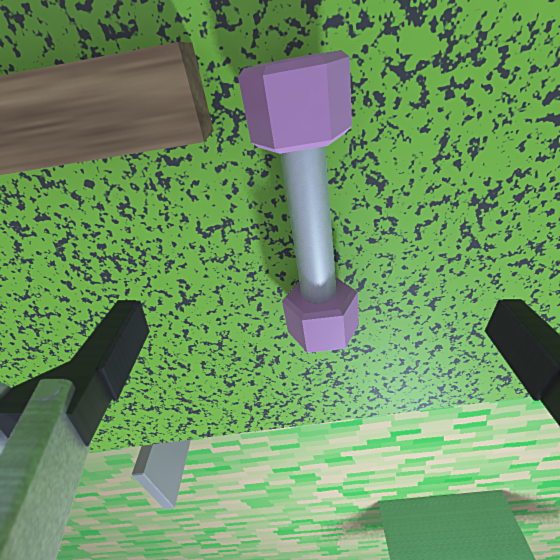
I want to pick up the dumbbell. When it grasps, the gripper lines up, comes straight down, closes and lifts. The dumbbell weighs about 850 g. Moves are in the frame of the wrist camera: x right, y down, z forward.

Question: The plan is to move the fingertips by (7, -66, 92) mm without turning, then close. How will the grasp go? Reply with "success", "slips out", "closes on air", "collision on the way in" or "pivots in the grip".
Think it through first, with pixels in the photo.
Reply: Open fingertips: (221, 183) and (401, 182)
Their height above the table: 18 mm
Way in: clear.
The fingers overlap it by 17 mm from their tips.
Width at the pads: 25 mm
Once gripped, the pads press on it about 5° from head-on.
Weight: about 850 g
Center of mass: (311, 227), 25 mm horizontally from the middle of where it's gripped
That's more twist than the pads can resist.
Answer: pivots in the grip
